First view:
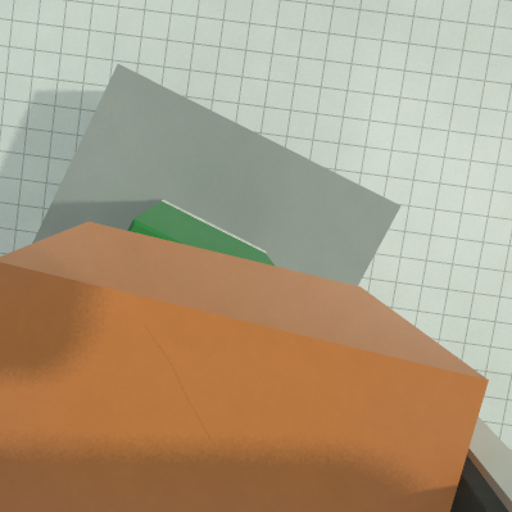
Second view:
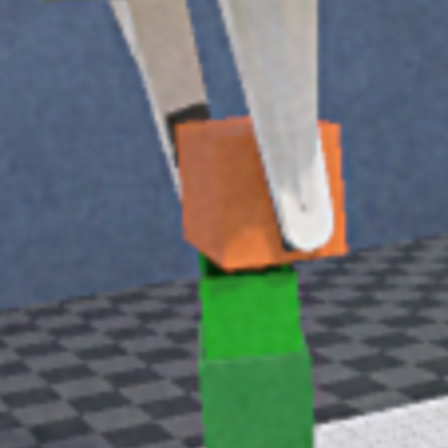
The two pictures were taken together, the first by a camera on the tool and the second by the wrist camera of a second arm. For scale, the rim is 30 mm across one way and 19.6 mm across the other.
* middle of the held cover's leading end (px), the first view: (200, 346)
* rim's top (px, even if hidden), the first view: (184, 359)
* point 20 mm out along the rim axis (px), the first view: (173, 449)
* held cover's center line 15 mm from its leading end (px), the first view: (198, 407)
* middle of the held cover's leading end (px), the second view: (261, 246)
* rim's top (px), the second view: (244, 261)
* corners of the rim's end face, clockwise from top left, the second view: (198, 250), (284, 243), (296, 272), (199, 280)
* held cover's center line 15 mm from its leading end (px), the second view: (256, 176)
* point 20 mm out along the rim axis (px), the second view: (237, 167)
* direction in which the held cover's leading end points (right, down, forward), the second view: [0.08, 0.98, 0.19]
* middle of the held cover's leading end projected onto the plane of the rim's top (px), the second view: (262, 260)
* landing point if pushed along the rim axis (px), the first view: (201, 338)

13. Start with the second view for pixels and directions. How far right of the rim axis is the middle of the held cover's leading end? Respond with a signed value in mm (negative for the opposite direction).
3.7

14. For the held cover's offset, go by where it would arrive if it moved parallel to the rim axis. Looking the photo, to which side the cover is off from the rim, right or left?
Right

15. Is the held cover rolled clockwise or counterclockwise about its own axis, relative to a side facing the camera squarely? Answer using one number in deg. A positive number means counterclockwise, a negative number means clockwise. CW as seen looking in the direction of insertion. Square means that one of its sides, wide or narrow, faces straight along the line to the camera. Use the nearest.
16

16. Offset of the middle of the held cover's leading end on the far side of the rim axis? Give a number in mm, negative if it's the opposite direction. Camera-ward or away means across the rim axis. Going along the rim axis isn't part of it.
-0.6

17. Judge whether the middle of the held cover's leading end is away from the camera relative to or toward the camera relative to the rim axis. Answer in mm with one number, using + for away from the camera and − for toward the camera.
-0.6

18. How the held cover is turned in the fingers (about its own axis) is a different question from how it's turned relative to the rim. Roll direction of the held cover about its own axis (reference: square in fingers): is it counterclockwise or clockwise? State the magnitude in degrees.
clockwise, 13°

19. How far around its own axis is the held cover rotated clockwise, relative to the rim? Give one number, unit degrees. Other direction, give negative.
-13
